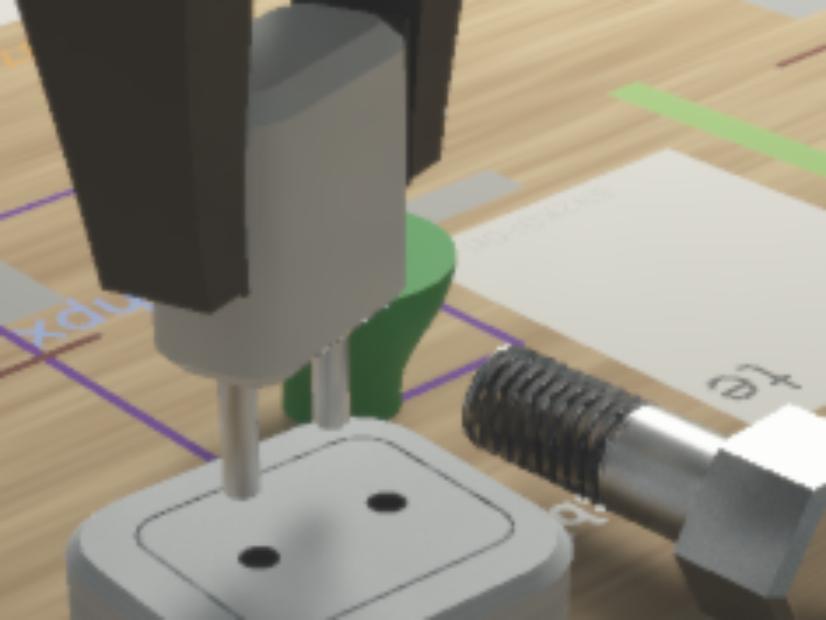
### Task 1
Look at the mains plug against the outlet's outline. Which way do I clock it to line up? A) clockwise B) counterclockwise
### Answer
A

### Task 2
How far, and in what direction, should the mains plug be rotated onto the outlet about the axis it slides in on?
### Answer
19 degrees clockwise

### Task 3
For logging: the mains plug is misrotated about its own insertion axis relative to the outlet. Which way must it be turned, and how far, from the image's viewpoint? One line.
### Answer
clockwise 19 degrees

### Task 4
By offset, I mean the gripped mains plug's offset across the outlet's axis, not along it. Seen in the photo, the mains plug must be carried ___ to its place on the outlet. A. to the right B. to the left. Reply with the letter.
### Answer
A

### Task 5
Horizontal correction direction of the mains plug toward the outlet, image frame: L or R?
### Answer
R

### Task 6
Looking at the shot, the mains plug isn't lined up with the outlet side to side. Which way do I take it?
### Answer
Right

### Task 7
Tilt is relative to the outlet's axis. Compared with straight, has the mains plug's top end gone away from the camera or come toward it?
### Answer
Away

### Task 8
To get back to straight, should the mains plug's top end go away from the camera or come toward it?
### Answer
Toward

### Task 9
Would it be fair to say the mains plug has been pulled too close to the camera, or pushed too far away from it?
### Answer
pushed
